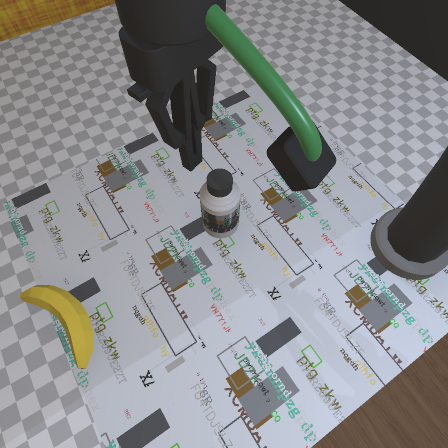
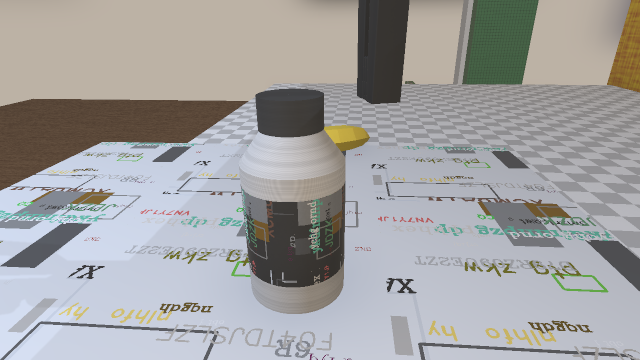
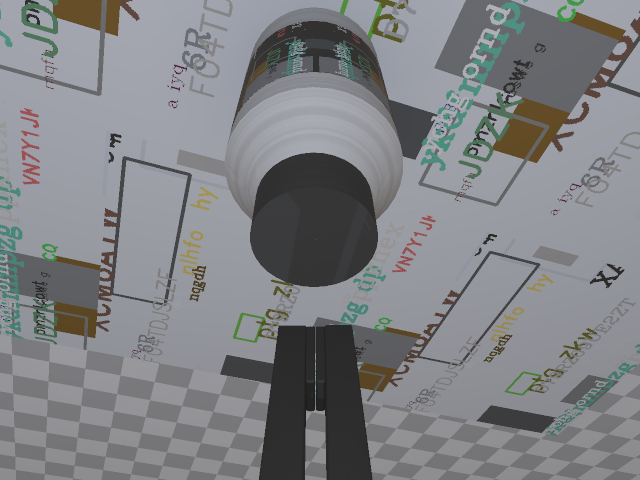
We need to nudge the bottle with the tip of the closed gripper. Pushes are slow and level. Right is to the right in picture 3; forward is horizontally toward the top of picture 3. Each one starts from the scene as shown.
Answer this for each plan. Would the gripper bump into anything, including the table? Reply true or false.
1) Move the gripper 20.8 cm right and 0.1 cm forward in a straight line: false
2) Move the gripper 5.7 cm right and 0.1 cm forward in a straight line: false
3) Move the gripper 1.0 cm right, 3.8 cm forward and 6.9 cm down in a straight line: true
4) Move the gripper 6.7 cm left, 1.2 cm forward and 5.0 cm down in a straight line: false
